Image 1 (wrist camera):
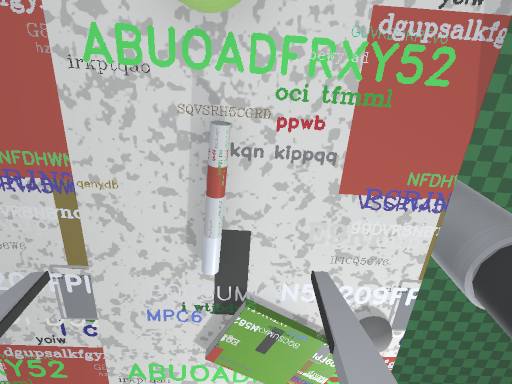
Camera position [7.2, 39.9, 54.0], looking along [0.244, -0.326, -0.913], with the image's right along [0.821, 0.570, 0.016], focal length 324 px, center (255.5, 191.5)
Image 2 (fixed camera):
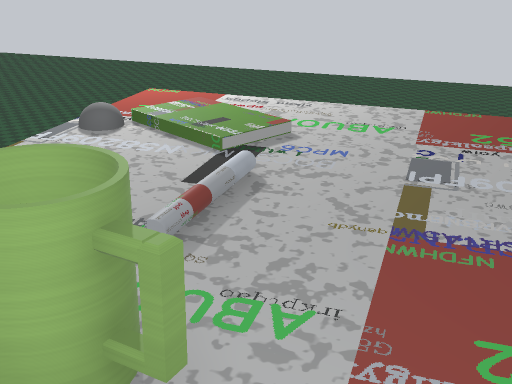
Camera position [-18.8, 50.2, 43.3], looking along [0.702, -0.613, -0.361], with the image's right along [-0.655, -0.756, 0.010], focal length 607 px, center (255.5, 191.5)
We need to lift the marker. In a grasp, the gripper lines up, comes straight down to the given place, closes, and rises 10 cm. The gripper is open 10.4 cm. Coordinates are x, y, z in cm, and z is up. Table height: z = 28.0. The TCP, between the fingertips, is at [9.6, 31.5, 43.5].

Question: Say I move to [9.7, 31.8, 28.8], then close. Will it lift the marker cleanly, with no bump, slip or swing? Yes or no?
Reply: Yes
